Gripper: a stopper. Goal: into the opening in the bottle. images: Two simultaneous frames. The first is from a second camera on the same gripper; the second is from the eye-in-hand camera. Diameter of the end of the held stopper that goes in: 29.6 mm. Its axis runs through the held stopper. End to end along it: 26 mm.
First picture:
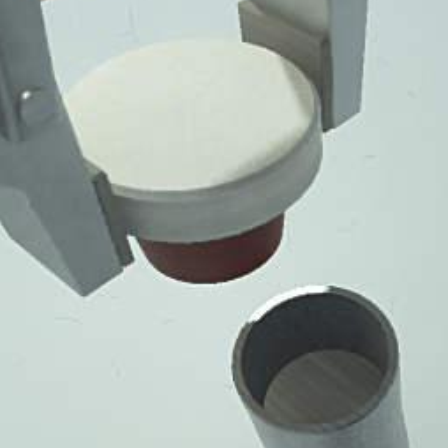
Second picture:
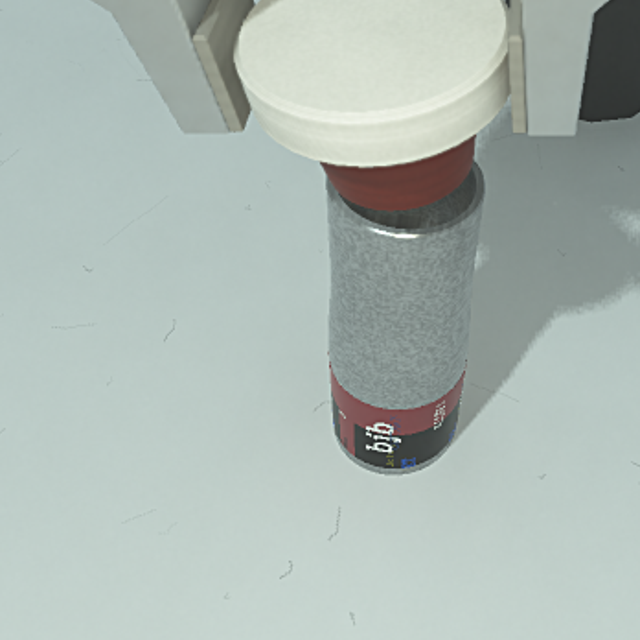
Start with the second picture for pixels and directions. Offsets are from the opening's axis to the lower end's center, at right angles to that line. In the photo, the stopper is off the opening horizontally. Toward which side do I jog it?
The right side
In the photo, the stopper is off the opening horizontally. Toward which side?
The left side
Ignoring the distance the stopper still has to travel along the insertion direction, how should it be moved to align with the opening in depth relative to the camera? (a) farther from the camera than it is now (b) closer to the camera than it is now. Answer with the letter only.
a
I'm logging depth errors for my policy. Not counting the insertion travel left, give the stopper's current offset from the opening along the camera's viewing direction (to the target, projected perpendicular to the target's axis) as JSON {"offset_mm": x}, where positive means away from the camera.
{"offset_mm": -20.8}
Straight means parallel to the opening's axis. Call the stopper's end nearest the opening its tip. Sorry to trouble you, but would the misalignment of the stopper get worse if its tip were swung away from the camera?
Yes
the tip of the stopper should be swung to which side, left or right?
left
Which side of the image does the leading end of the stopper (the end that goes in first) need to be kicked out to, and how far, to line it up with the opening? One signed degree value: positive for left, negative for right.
10.2°
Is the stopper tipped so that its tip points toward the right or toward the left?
Its tip points toward the right.
